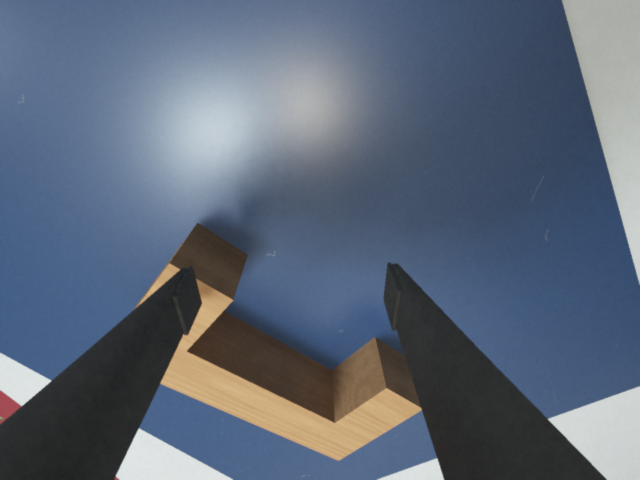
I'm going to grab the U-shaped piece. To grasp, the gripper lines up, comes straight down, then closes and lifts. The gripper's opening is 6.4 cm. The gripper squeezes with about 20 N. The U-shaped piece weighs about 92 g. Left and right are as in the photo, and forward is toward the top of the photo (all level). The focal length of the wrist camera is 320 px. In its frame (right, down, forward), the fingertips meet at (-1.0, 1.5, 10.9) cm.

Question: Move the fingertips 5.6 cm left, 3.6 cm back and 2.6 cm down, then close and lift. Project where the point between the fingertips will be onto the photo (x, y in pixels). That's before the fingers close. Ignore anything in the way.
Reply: (178, 311)

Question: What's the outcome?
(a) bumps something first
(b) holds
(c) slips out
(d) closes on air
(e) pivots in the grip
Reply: b
